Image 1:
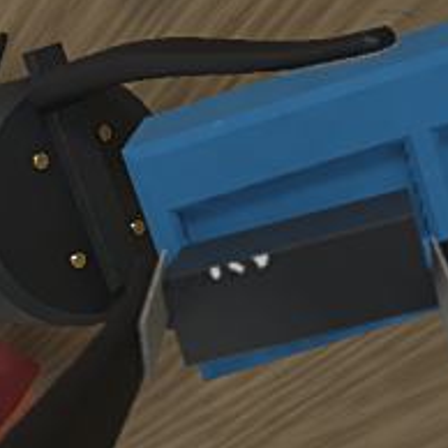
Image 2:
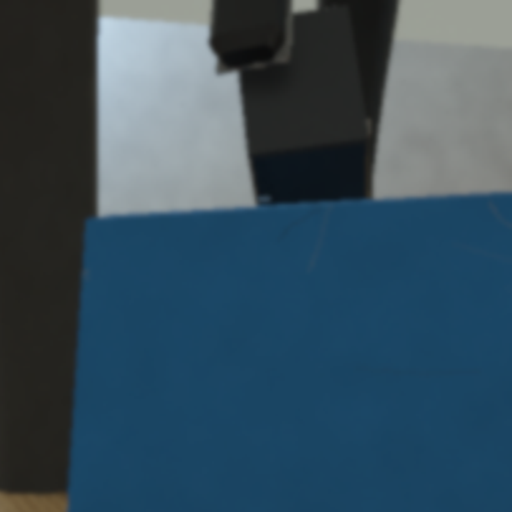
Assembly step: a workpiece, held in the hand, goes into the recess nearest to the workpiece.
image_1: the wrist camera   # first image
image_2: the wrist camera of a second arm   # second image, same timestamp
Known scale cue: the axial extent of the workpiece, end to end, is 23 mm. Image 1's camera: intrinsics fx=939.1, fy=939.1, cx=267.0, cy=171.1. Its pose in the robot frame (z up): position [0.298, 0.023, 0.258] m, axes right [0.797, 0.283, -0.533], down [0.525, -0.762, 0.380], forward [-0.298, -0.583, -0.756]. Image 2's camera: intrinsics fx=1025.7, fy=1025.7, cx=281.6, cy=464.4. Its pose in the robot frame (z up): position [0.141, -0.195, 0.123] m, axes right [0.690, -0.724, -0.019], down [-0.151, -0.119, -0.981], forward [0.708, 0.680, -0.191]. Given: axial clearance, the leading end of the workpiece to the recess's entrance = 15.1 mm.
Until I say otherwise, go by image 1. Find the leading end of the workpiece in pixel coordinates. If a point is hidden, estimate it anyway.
[304, 257]

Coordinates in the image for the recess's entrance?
[305, 227]

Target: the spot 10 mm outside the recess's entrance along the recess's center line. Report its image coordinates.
[308, 241]

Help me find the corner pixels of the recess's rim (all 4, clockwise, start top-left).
[176, 215], [405, 143], [433, 238], [208, 307]

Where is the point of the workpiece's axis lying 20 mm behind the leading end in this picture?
[298, 288]

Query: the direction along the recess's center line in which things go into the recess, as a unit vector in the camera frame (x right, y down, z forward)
[-0.02, -0.21, 0.98]

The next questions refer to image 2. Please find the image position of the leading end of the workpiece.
[315, 238]

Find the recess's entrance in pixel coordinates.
[311, 329]

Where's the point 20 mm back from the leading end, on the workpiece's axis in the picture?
[300, 129]

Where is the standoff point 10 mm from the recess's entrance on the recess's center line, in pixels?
[308, 272]

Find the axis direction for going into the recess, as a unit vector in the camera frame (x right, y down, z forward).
[0.03, 0.91, -0.42]

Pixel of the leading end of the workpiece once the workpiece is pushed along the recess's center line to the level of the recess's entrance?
[320, 323]

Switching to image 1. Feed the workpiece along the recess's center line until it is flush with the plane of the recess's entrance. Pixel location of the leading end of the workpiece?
[300, 235]

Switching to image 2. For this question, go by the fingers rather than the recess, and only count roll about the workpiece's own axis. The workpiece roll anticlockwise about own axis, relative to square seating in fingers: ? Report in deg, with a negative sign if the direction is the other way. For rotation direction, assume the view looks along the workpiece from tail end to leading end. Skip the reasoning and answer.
+13

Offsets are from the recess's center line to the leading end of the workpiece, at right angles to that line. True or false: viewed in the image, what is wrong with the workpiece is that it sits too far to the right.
True

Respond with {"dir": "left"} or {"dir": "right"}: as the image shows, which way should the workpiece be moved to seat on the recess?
{"dir": "left"}

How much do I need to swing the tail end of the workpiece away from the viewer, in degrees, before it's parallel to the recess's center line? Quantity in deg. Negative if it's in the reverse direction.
+6

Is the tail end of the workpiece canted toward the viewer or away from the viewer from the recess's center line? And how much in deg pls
toward, 6°
